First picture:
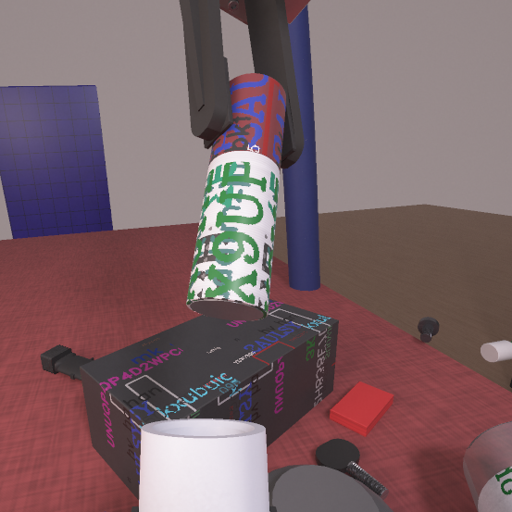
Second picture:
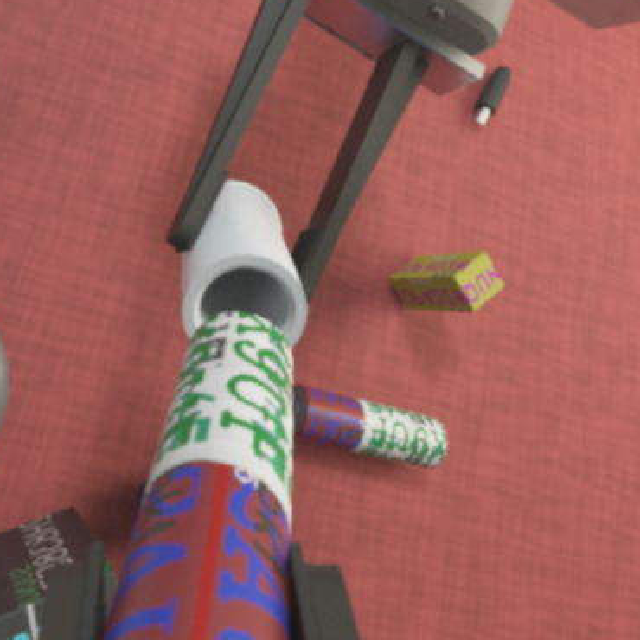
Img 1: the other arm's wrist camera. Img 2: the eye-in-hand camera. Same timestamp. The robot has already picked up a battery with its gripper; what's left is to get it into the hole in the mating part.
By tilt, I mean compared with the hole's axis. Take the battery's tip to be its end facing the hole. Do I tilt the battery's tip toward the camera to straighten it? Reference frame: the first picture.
No.

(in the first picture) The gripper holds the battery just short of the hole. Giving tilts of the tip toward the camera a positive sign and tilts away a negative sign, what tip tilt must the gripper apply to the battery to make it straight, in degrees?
-6°

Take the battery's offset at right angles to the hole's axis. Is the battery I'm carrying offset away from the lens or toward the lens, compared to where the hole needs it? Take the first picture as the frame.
It's offset toward the lens.
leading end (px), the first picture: (226, 311)
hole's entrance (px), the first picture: (203, 426)
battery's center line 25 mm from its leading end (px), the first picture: (237, 225)
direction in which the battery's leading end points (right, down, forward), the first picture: [-0.15, 0.93, -0.33]
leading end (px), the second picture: (239, 359)
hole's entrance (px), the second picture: (244, 312)
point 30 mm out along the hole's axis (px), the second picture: (260, 388)
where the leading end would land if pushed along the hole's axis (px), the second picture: (228, 293)
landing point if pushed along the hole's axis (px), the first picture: (229, 428)
